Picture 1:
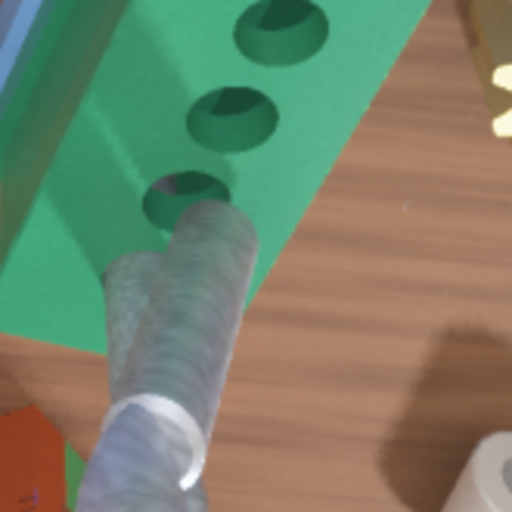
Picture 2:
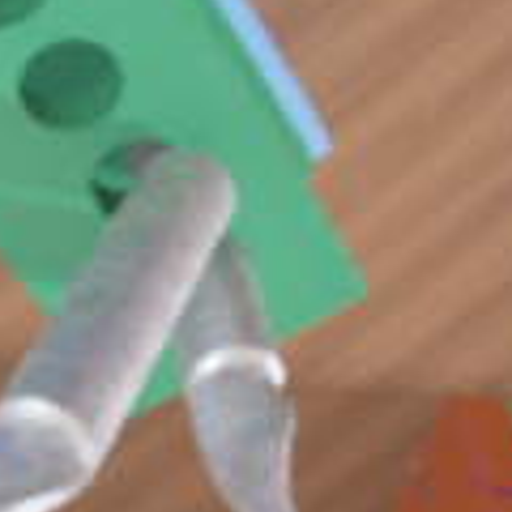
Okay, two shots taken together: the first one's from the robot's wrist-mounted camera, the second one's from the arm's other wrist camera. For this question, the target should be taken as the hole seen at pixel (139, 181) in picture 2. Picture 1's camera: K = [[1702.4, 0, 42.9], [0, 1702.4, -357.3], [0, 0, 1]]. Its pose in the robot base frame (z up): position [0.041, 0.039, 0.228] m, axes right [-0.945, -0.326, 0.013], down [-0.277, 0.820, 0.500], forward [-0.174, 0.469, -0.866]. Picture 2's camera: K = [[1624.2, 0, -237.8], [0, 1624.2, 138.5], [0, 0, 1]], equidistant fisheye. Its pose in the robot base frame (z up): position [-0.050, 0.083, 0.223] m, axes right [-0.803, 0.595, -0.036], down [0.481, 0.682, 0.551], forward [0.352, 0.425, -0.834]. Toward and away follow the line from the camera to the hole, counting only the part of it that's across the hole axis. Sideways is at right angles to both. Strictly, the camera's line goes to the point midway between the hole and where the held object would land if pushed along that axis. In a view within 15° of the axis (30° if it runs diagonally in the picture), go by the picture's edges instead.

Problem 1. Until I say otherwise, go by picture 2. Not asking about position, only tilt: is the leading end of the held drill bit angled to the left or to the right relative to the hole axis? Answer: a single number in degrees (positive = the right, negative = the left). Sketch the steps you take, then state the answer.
Leading end at (190, 185)
30 mm back along its center line: (83, 372)
If it were straight, that would be at (254, 401)
The difference has a component of 157.4 px to the left
At about 12.42 px/mm, that's 157.4 / 12.42 = 12.7 mm
Its tail end leans asin(12.7 / 30) = 25° that way, so its leading end points to the right
Answer: 25
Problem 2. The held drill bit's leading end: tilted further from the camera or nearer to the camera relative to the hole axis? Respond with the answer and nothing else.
Further
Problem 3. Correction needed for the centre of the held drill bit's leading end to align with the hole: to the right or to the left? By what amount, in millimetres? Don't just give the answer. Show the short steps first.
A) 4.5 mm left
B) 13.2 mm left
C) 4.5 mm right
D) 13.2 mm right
Leading end at (190, 185), hole at (139, 181)
Gap along the axis ≈ 1.8 mm
Pushed straight in, it lands at (187, 174)
Its miss has a component of 47.3 px to the right
Scale that way ≈ 10.42 px/mm
Offset = 47.3 / 10.42 = 4.5 mm
Answer: A
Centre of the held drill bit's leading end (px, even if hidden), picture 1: (217, 236)
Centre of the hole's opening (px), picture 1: (187, 203)
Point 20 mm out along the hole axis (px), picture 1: (204, 361)
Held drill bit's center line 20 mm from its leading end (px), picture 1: (188, 329)
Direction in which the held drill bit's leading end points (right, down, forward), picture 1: [0.24, -0.12, 0.96]
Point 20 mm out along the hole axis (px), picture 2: (175, 315)
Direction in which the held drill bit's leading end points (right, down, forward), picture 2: [0.49, -0.48, 0.73]
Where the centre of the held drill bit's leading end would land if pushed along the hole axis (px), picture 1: (215, 223)
